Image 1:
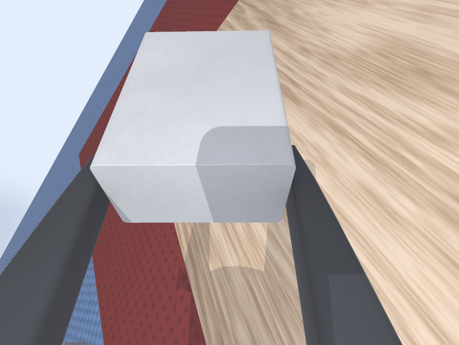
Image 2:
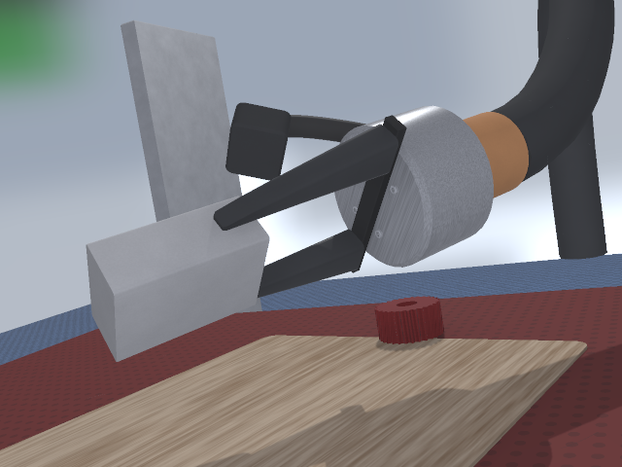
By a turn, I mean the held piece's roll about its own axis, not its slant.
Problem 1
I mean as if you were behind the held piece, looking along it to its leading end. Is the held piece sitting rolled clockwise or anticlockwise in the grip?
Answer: anticlockwise

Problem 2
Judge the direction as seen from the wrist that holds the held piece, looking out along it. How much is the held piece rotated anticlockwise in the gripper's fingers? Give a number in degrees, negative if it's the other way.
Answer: 2

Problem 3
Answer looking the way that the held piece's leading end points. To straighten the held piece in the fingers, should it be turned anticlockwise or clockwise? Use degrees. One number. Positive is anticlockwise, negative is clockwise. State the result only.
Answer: -2

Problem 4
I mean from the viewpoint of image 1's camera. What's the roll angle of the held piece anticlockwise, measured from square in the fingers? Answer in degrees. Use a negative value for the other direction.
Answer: 2
